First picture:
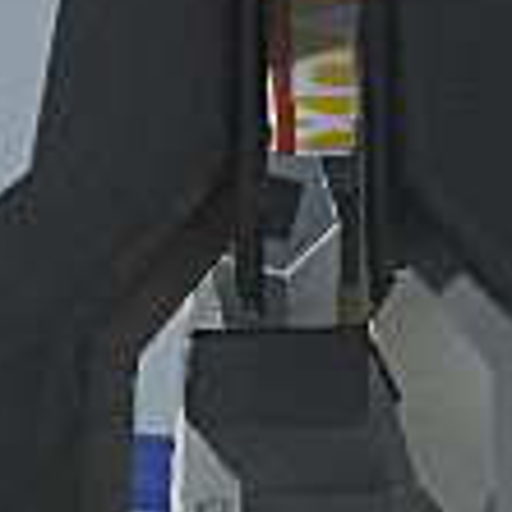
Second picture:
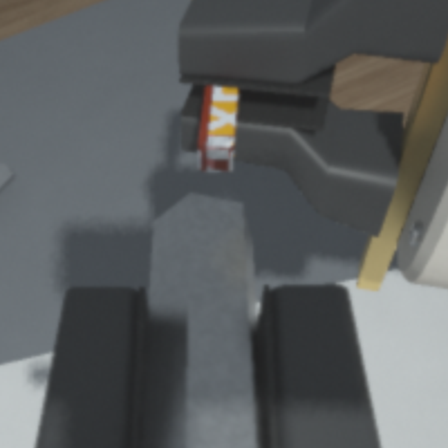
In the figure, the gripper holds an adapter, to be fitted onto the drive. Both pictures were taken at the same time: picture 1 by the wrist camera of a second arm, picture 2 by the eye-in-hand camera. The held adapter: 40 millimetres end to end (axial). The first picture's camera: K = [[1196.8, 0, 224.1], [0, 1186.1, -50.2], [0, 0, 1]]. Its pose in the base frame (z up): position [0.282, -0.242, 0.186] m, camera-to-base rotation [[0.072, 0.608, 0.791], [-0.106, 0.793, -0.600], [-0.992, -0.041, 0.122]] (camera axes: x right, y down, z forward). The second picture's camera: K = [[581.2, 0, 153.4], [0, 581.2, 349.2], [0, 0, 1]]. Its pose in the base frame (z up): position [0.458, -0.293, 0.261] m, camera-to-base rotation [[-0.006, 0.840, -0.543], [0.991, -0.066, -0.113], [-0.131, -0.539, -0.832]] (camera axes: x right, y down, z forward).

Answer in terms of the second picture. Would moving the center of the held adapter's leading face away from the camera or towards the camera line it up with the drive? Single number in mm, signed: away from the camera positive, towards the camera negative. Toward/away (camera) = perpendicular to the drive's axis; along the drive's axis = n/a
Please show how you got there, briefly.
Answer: The second picture: leading end at [203, 229], drive at [215, 159]
The first picture: leading end at [265, 204], drive at [313, 123]
Let g be the gap along the axis, d the offset away from the second picture's camera, and s the offset to the right in the second picture
s ≈ -0.7 mm
In the second picture it looks 10.2 mm out along the axis: 0.62 g + 0.78 d = 10.2
In the first picture it looks -4.8 mm across the axis (right is positive): 1.0 d + 0.08 s = -4.8
Solving: g = 22.4 mm, d = -4.7 mm
Answer: +4.7
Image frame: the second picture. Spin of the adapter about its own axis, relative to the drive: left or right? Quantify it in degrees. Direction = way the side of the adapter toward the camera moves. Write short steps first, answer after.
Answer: Across its leading end, its midline runs from [161, 237] to [247, 220]
Matched to the drive, that would run from [159, 230] to [248, 228]
So it's rolled about 14° left
Answer: 14° left
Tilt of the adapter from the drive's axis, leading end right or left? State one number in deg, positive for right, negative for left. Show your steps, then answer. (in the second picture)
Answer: Leading end at [203, 229]
30 mm back along its center line: [203, 402]
If it were straight, that would be at [184, 401]
The difference has a component of 19.2 px right
At about 8.02 px/mm, that's 19.2 / 8.02 = 2.4 mm
Its tail end leans asin(2.4 / 30) = 5° that way, so its leading end points left
Answer: -5
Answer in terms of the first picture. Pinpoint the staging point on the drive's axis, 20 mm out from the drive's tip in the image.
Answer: [312, 200]
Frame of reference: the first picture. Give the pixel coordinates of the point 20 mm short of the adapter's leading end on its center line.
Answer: [271, 273]
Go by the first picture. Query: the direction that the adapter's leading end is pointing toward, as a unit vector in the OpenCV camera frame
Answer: [-0.06, -0.58, -0.81]
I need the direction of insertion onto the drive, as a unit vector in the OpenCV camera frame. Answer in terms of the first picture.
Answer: [-0.06, -0.51, -0.86]
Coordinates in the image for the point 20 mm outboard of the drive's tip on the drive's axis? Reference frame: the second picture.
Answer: [206, 240]
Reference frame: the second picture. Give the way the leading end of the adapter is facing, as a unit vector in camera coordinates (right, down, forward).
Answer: [0.05, -0.83, 0.55]
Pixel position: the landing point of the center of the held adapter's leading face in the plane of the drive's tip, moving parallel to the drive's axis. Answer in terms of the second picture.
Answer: [213, 136]
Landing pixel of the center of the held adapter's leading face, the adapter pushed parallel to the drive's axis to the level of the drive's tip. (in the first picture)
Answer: [256, 118]
